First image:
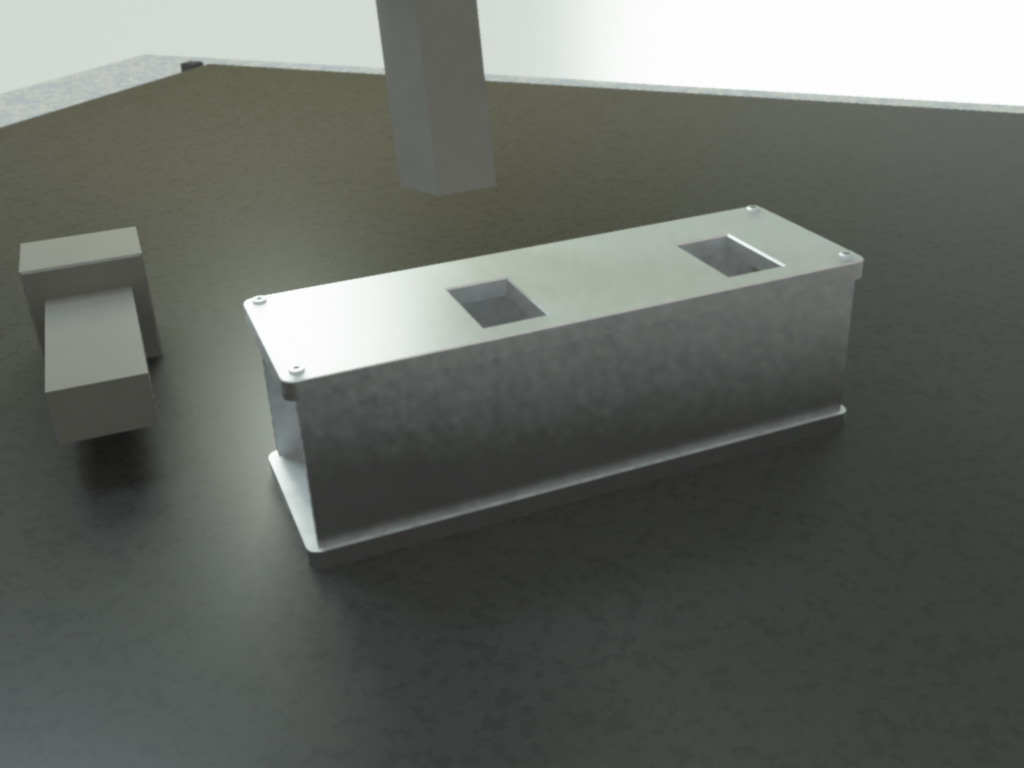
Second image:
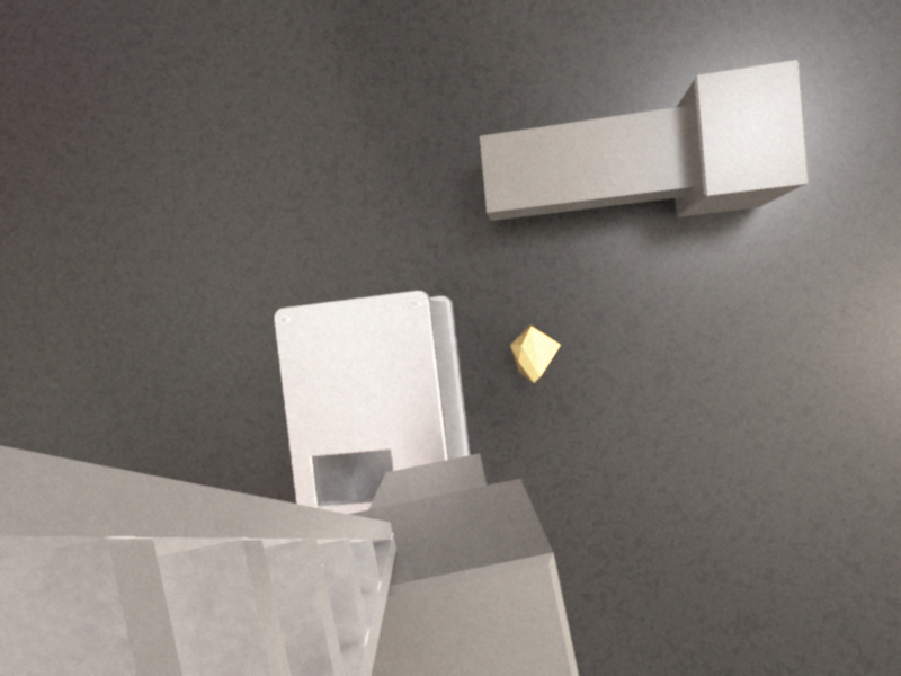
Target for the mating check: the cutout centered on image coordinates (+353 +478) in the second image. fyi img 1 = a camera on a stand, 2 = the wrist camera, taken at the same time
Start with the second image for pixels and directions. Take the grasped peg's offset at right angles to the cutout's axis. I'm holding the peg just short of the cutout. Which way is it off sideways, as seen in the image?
Right.

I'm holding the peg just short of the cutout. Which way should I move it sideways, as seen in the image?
Left.

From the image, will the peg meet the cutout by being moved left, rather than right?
Yes

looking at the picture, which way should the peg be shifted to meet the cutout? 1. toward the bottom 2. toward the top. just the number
1

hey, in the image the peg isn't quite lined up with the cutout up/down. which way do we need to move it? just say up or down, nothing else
down

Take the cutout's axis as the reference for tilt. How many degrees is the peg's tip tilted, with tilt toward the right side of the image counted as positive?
-8.5°

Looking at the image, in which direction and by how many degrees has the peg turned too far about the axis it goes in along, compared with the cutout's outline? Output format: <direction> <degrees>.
counterclockwise 5.0

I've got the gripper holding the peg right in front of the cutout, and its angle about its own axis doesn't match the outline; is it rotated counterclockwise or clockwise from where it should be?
It's rotated 5.0° counterclockwise from where it should be.

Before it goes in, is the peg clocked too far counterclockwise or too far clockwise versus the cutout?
counterclockwise
